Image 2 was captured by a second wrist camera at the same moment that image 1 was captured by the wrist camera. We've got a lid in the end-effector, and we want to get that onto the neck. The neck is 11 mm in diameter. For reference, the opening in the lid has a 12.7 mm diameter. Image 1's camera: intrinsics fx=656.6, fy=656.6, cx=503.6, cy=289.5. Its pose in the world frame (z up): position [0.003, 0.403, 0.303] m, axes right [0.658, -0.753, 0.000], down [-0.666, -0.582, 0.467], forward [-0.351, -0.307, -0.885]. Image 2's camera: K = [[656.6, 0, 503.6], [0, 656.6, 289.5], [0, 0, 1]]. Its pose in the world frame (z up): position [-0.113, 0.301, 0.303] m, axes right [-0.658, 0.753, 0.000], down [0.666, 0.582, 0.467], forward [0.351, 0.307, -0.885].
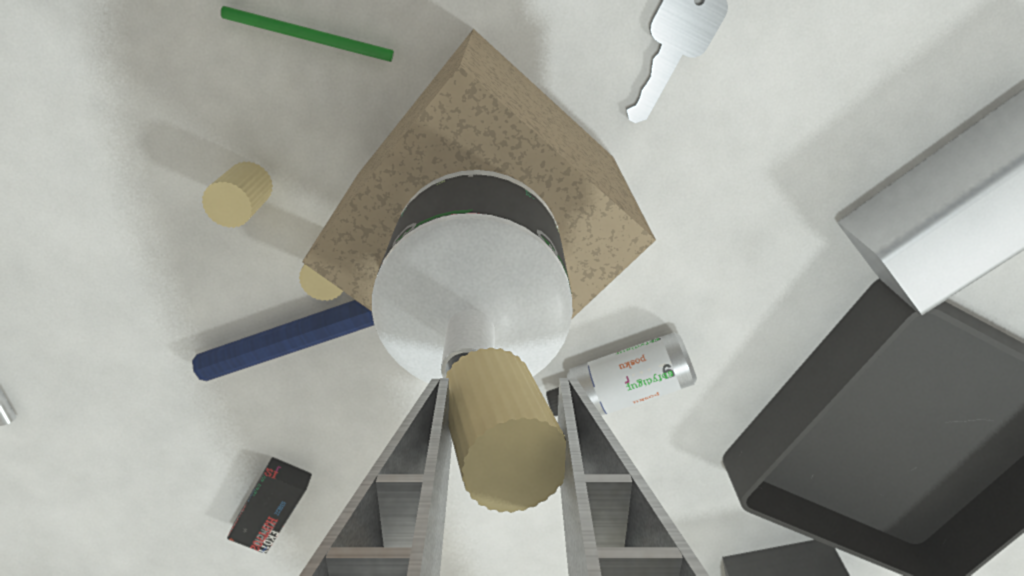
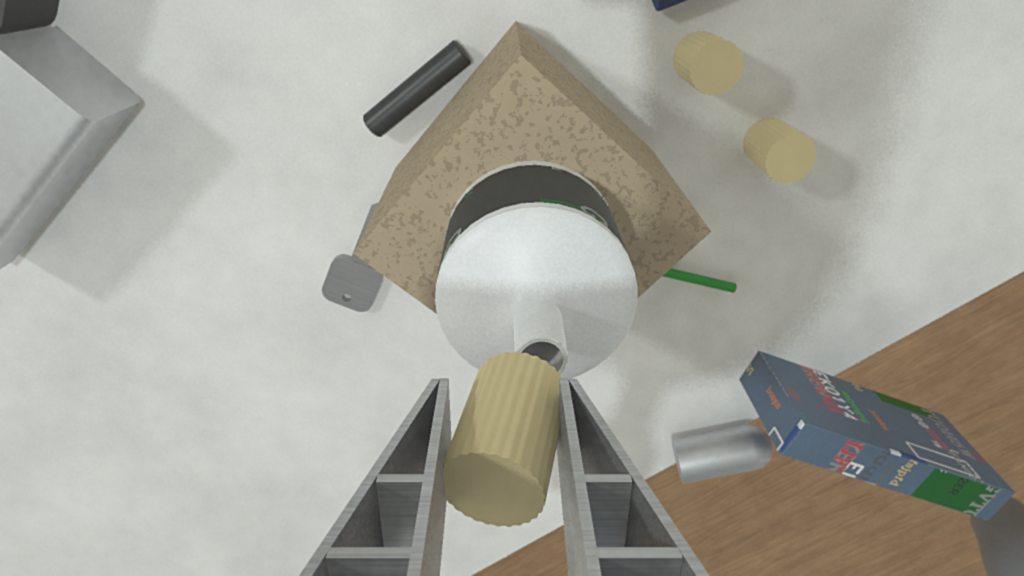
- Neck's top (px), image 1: (467, 370)
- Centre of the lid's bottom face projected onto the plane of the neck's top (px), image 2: (520, 364)
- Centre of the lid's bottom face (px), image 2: (521, 388)
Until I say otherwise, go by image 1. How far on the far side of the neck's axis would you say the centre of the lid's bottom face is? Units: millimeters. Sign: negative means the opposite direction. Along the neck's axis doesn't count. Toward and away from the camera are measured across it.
-1.5
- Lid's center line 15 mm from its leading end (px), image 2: (504, 444)
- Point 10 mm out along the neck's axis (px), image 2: (544, 389)
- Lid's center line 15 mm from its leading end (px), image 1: (503, 431)
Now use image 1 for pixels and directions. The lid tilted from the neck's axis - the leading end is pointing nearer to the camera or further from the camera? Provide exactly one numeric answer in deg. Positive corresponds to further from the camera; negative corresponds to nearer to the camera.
7
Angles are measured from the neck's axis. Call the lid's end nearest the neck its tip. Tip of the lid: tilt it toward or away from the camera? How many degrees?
Toward, 7°
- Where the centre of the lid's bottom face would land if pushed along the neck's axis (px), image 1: (488, 365)
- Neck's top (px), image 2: (541, 360)
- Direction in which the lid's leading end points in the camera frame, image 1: [-0.22, -0.35, 0.91]
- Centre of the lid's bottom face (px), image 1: (487, 389)
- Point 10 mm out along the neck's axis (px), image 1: (464, 400)
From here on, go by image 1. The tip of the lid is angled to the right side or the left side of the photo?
It is angled to the left side.
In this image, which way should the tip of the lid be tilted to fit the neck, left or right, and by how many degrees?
Right, 12 degrees
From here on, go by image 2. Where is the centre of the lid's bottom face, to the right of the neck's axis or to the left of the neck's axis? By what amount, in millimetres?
Left, 4.4 mm
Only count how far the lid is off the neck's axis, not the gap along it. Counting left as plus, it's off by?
4.4 mm
